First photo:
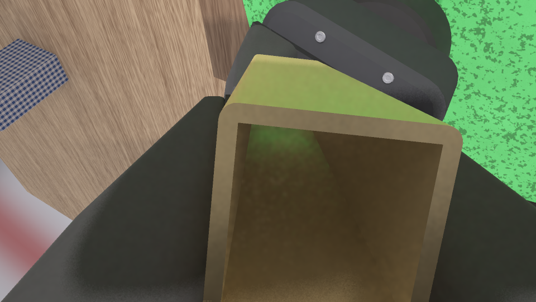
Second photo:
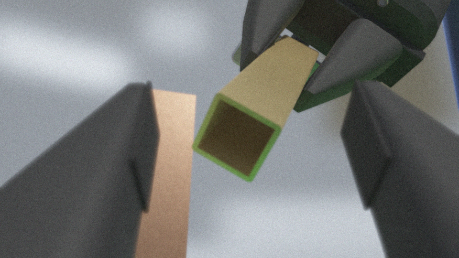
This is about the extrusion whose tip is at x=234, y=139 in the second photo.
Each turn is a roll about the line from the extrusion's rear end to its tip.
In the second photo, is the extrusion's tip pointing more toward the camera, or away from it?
toward

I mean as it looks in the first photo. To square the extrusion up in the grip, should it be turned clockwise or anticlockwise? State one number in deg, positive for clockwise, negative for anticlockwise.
-7
